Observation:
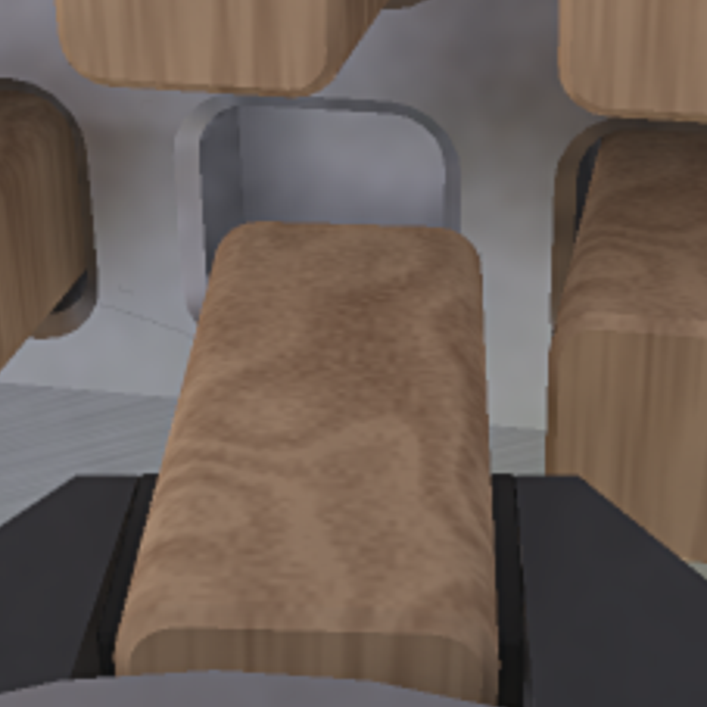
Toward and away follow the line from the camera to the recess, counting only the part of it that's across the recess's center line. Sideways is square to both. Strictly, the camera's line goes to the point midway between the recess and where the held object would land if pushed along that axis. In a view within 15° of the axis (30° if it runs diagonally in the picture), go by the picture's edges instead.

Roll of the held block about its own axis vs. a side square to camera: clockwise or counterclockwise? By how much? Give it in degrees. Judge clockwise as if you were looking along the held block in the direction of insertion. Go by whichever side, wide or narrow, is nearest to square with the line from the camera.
Counterclockwise, 4°
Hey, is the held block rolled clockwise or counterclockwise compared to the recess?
Clockwise
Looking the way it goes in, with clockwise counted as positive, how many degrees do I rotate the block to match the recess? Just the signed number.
-2
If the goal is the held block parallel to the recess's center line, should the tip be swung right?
Yes
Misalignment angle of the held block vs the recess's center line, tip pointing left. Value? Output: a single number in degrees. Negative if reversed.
9
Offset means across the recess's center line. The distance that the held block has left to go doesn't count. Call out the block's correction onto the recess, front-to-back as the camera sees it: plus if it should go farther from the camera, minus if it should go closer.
+6.7 mm
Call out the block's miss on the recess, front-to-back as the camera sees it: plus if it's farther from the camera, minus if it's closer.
-6.7 mm
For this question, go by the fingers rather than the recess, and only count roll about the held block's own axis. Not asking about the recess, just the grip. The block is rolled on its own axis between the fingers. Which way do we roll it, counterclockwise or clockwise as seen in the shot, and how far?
Counterclockwise, 2°
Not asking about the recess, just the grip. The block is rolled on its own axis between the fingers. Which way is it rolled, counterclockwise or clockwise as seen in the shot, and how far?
Clockwise, 2°
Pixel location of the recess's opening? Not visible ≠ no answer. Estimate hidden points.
(317, 234)
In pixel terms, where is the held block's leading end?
(348, 336)
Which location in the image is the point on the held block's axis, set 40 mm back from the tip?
(318, 634)
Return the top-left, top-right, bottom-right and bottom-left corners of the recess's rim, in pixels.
(189, 108), (441, 124), (440, 355), (204, 335)
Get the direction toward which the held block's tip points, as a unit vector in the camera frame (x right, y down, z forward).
[0.00, -0.46, 0.89]
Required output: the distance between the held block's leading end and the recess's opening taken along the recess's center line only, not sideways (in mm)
26.9 mm
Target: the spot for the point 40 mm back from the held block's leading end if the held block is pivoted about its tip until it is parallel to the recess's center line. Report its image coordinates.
(215, 614)
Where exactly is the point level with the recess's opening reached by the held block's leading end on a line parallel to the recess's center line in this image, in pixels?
(407, 213)
